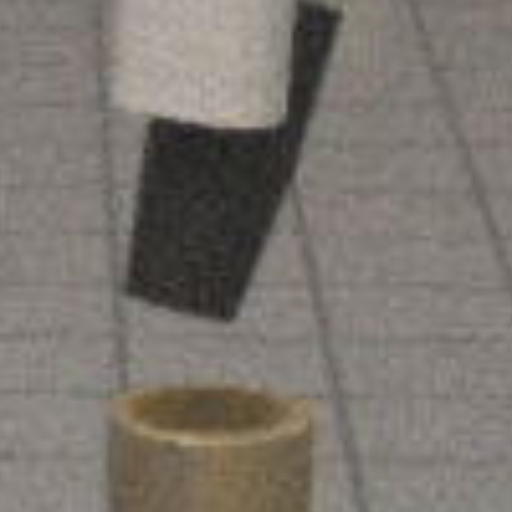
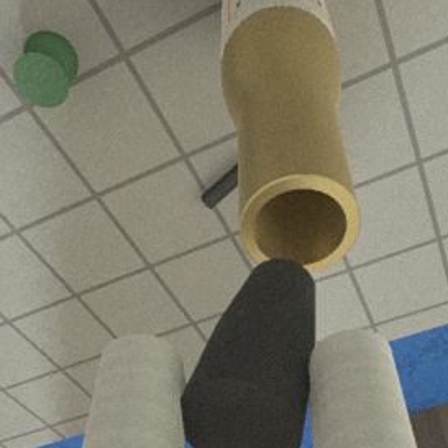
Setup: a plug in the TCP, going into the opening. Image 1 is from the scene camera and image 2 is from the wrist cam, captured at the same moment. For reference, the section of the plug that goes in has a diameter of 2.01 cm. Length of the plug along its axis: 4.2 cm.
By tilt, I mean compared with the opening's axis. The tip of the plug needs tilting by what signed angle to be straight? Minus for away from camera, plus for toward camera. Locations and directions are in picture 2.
+11.2°
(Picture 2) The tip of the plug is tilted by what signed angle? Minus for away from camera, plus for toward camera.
-11.2°
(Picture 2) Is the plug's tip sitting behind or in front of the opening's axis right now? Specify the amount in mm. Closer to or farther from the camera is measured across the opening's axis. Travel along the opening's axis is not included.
Behind, 5.9 mm
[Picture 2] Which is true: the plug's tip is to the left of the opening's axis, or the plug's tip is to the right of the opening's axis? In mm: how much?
Left, 5.3 mm
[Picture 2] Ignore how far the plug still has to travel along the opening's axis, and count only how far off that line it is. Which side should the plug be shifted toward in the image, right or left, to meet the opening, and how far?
Right, 5.3 mm
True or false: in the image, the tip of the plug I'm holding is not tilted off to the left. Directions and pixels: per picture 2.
True
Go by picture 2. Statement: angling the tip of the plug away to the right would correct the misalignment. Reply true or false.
false
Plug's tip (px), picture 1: (178, 306)
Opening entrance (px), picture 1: (210, 410)
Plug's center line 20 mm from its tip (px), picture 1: (218, 158)
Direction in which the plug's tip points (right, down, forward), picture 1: [-0.25, 0.95, 0.17]
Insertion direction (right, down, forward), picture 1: [-0.01, 0.95, 0.31]
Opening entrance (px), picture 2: (299, 229)
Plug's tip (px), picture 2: (281, 289)
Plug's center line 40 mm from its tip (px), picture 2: (241, 418)
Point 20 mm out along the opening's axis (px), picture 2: (307, 291)
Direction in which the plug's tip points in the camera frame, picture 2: [0.21, -0.63, 0.75]
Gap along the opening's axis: 12.1 mm
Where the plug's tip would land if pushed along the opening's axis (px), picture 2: (278, 253)
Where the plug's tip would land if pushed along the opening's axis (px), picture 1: (176, 395)
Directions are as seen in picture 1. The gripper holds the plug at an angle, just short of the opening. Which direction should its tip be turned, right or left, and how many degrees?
Right, 13.6 degrees
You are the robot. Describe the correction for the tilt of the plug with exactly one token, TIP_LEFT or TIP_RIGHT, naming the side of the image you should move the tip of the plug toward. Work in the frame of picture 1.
TIP_RIGHT
